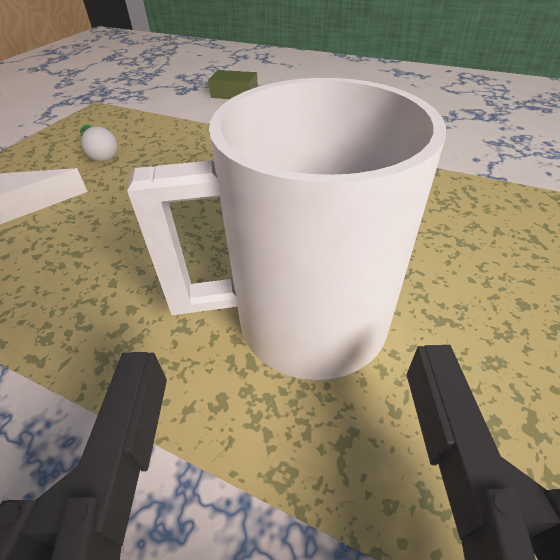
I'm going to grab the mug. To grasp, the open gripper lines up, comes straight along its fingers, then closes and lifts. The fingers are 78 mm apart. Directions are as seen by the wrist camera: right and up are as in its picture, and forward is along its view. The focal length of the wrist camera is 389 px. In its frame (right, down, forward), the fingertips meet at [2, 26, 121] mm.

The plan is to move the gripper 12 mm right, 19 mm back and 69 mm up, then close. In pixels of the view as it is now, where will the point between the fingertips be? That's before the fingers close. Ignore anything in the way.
[334, 118]

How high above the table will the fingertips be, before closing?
102 mm

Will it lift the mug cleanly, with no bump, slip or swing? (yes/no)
no
